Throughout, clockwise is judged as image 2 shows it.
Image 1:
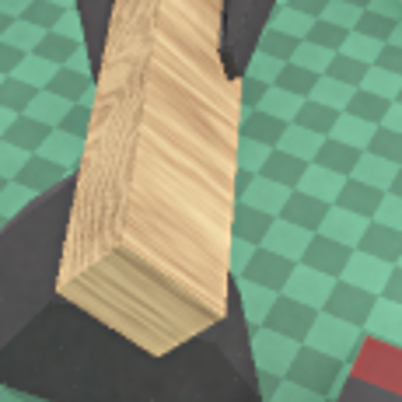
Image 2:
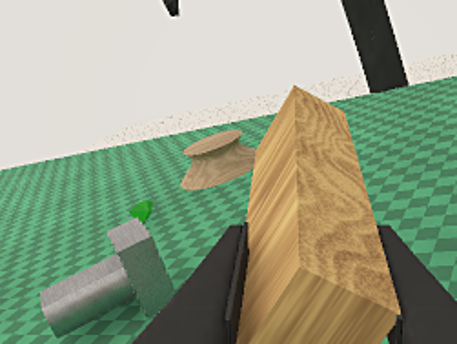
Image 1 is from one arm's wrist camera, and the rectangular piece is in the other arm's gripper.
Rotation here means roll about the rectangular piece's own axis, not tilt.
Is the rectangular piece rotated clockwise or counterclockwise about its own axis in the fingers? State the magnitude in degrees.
clockwise, 29°
